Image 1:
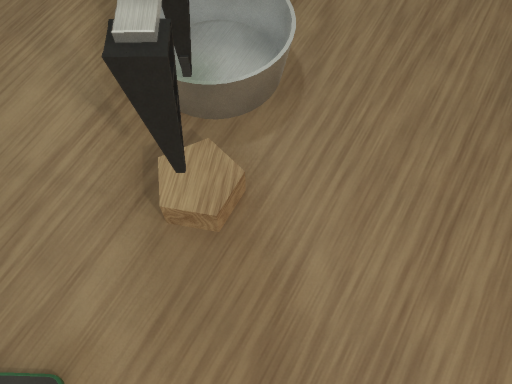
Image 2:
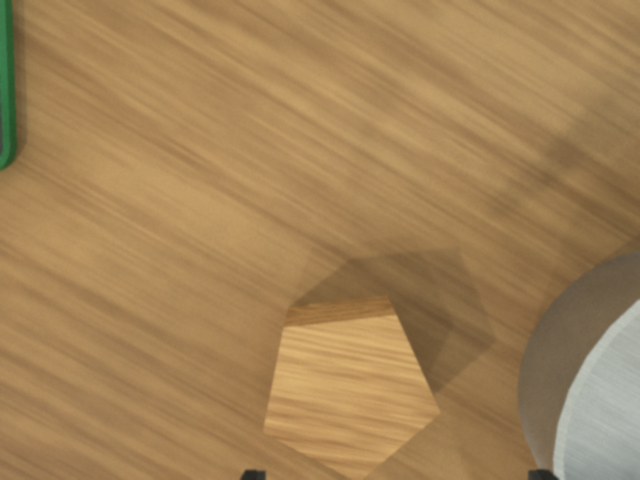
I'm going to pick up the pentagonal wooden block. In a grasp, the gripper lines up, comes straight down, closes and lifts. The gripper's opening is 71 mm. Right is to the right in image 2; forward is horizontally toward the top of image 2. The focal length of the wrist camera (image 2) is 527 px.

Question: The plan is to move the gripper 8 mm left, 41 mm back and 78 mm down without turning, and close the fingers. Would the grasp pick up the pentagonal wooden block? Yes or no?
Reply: No
